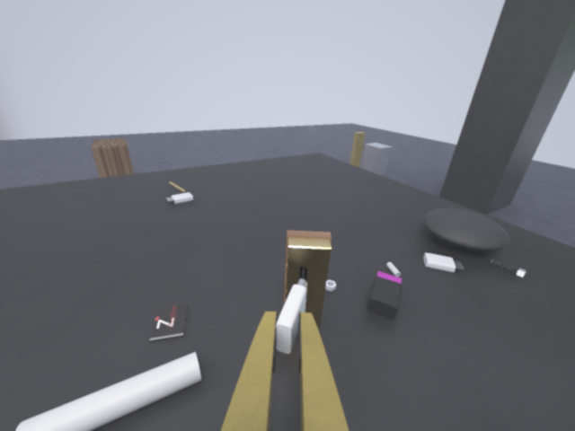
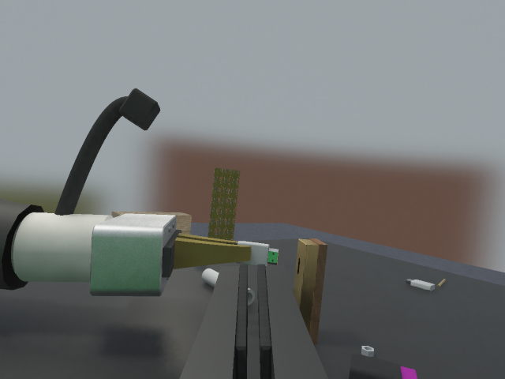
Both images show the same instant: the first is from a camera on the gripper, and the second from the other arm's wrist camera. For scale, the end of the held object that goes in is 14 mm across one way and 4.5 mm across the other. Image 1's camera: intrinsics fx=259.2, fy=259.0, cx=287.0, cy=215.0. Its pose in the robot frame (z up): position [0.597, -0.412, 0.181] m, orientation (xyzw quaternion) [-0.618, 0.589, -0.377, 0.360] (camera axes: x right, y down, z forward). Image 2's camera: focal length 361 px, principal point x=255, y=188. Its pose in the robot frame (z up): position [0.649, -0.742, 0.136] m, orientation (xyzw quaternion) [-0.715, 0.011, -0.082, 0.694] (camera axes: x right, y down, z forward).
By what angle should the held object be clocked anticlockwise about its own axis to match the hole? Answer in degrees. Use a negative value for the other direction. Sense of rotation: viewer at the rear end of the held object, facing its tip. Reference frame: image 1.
-1
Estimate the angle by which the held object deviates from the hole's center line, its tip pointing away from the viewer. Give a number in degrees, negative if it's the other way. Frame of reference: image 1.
2
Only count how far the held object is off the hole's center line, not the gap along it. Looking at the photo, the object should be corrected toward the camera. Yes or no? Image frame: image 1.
No
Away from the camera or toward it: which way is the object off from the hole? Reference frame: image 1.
toward
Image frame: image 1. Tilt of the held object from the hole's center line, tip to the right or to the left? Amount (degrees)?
right, 17 deg
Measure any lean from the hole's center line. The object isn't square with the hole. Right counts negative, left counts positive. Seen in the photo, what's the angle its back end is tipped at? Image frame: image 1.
17°
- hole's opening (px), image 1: x=303, y=275
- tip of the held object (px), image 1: x=303, y=288
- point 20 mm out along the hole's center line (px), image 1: x=304, y=296
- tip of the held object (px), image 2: x=278, y=257
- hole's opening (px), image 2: x=298, y=266
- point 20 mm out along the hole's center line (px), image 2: x=277, y=264
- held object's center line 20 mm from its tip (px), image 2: x=256, y=254
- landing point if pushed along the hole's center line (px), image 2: x=299, y=258
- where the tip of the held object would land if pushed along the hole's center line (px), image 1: x=302, y=267
